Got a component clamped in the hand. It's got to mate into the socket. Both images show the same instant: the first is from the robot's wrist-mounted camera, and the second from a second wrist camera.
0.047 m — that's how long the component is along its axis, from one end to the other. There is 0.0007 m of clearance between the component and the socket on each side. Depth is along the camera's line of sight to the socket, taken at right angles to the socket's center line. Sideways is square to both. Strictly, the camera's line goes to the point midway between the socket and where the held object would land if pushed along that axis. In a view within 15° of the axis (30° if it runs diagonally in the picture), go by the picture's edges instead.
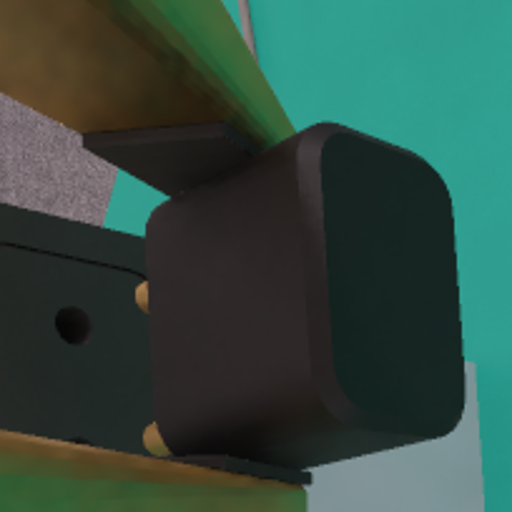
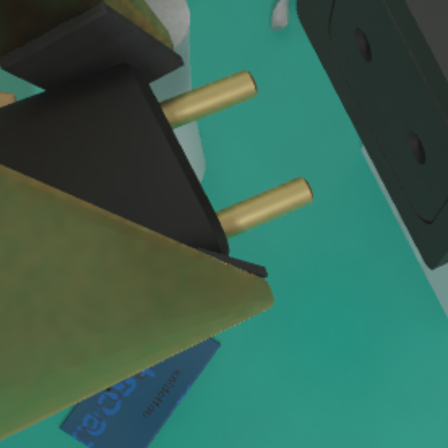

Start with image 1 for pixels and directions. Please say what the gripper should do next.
Shift the component 1 mm up in the image. Then guide it straight in.
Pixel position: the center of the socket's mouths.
[77, 391]
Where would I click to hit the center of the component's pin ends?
[152, 369]
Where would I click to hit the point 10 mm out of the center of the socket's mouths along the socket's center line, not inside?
[114, 377]
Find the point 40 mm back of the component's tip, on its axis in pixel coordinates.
[352, 297]
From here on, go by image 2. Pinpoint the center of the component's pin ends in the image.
[280, 135]
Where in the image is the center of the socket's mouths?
[389, 96]
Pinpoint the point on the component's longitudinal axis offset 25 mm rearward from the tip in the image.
[128, 196]
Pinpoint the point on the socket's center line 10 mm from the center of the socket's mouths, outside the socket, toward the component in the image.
[334, 118]
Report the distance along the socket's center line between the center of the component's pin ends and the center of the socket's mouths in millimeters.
19 mm
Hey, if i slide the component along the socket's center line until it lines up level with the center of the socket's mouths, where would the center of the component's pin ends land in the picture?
[388, 92]
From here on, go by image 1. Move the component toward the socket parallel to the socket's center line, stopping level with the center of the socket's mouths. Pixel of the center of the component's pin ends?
[77, 395]
